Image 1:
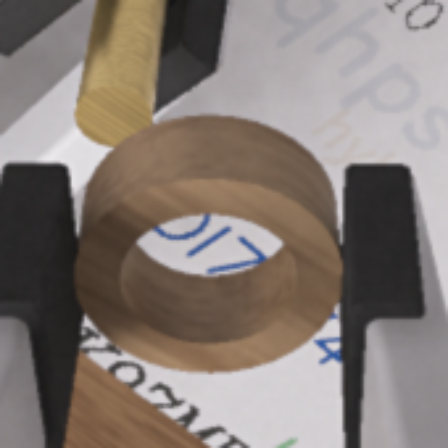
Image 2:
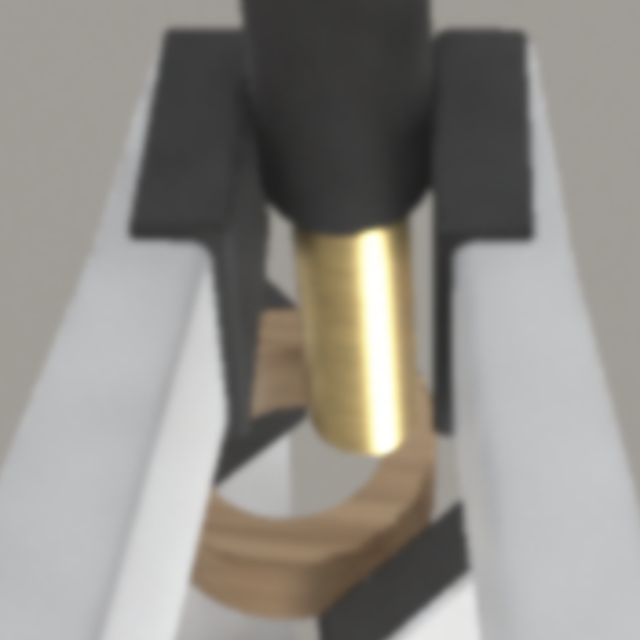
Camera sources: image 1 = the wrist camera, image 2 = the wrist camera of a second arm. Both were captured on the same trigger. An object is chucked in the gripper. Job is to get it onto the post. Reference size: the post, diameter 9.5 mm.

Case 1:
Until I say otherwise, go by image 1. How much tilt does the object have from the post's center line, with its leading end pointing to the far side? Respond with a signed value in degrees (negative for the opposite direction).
1
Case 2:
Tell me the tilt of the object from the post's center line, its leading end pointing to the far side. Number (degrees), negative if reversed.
1
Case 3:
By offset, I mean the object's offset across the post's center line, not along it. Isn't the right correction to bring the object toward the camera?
No
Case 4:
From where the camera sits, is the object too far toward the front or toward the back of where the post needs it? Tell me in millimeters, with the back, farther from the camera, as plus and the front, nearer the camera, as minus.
-2 mm
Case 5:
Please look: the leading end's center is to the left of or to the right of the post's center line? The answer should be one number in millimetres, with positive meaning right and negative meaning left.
12
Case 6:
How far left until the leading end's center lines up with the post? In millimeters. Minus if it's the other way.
12
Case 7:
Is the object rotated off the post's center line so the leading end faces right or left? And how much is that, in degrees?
2° left
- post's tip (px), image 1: (113, 117)
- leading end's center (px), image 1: (210, 214)
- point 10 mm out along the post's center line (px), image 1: (105, 170)
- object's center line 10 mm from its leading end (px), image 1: (209, 276)
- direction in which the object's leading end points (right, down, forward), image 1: [-0.04, -0.62, 0.79]
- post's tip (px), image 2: (363, 407)
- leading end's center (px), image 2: (289, 429)
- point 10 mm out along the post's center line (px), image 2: (368, 470)
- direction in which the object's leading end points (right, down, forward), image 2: [0.01, -0.70, -0.72]
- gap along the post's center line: 18 mm
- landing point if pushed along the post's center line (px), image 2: (276, 316)
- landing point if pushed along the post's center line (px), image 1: (217, 114)
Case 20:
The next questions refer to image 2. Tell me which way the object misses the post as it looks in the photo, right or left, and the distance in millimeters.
Left, 7 millimeters
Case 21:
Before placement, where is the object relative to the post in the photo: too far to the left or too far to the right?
It's too far to the left.
